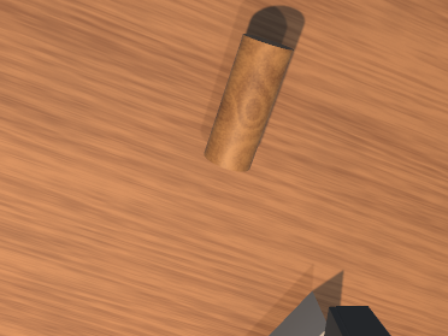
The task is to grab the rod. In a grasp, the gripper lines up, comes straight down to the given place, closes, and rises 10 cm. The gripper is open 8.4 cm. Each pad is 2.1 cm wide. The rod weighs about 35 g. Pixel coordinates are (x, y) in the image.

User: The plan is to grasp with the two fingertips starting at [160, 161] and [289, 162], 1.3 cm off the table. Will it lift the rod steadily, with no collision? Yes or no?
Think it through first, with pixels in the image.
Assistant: Way in: clear.
The fingers overlap it by 1.8 cm from their tips.
Width at the pads: 3.2 cm
Once gripped, the pads press on it about 10° from head-on.
Weight: about 35 g
Center of mass: [246, 104], 3.6 cm horizontally from the middle of where it's gripped
The pads can hold that.
Answer: Yes
